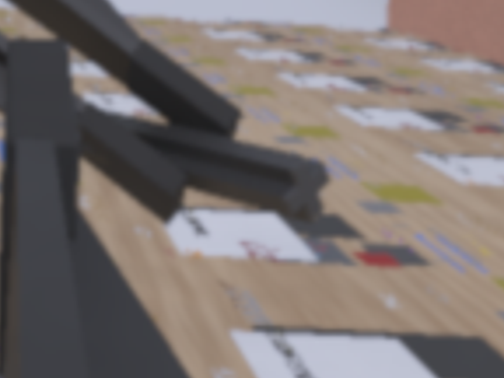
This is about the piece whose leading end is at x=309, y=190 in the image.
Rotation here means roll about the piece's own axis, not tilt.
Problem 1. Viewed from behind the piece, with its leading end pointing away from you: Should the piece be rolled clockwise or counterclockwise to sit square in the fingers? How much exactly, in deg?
15° clockwise
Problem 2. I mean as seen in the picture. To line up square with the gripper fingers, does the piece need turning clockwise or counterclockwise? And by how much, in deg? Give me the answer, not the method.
15° counterclockwise
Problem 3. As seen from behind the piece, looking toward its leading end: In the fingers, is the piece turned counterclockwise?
yes
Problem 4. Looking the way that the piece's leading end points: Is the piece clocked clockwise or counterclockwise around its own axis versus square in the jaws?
counterclockwise
